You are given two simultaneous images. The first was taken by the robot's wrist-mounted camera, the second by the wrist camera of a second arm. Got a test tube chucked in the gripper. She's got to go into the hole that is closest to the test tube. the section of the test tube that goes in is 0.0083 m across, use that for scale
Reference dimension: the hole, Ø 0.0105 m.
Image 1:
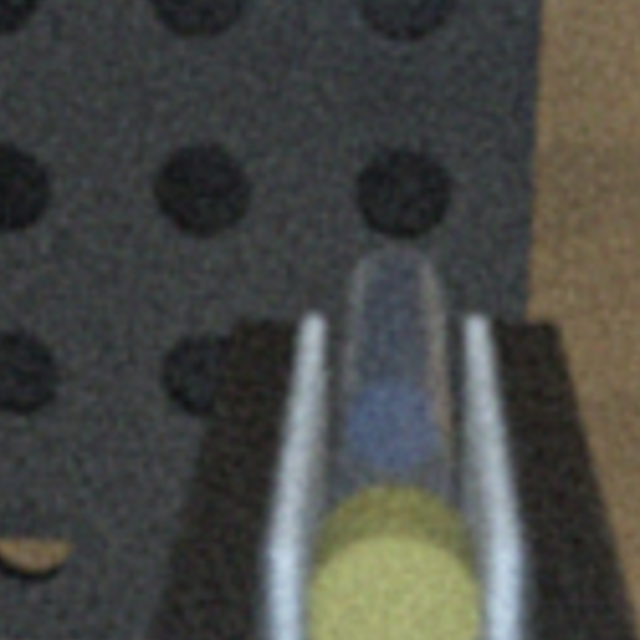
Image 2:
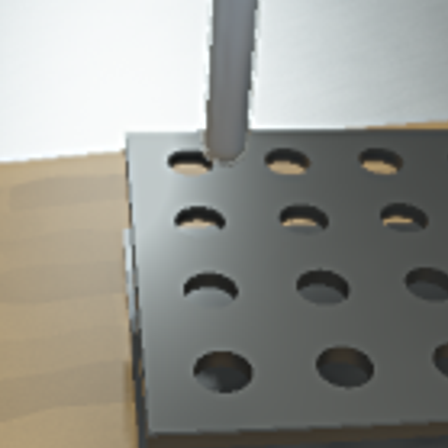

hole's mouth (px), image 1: (403, 193)
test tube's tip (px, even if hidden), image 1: (394, 279)
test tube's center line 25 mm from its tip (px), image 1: (394, 375)
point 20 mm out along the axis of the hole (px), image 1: (403, 247)
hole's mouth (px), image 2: (210, 290)
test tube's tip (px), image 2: (224, 162)
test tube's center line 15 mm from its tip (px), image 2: (229, 87)
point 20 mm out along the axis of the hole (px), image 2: (216, 204)
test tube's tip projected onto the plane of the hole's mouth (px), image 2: (215, 288)
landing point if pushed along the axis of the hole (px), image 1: (394, 198)

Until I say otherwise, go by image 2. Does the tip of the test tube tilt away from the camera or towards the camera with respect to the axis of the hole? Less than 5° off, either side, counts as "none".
none
